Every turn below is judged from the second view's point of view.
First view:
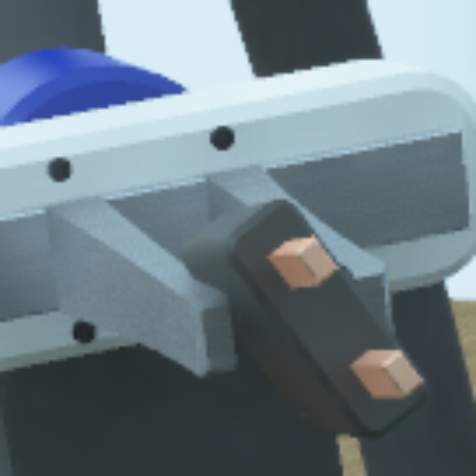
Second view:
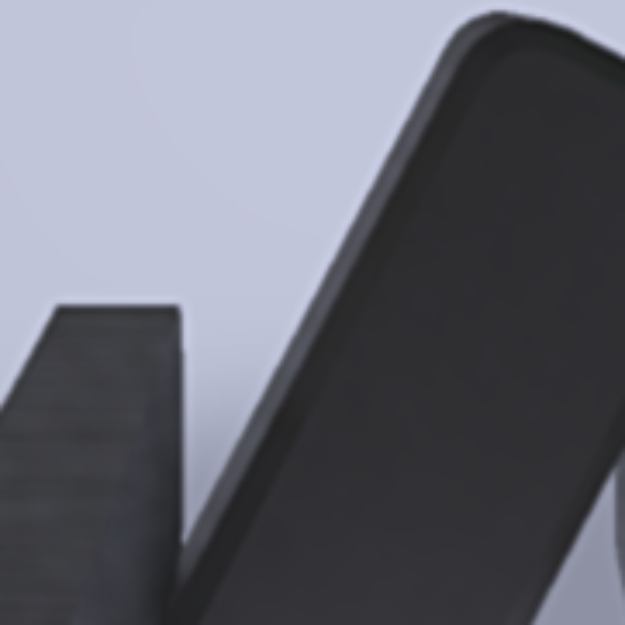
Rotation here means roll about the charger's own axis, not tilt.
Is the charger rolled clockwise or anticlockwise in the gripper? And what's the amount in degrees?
clockwise, 27°
